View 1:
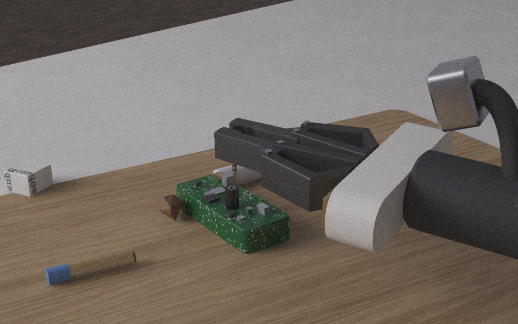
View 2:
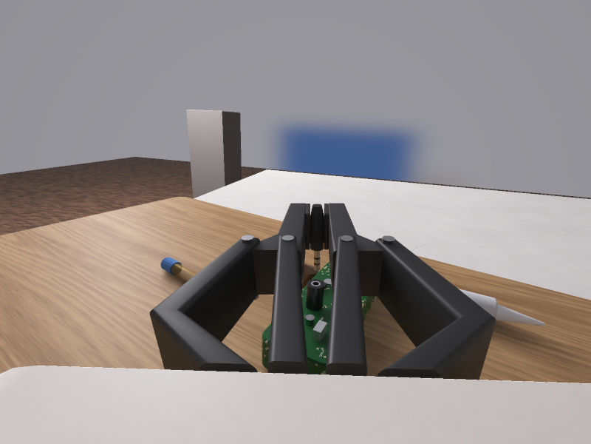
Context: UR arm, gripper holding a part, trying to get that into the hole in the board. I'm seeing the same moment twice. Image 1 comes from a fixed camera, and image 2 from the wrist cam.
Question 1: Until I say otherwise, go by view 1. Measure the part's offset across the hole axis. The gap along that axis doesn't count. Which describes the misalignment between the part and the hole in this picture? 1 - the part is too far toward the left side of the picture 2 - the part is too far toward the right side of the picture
2
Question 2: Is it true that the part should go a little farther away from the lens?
Yes
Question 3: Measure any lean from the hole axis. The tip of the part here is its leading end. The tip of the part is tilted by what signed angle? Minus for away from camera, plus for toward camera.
-5°
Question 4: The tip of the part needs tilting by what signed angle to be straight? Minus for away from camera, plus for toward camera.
+5°
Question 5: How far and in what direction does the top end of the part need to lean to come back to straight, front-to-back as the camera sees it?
5° away from the camera
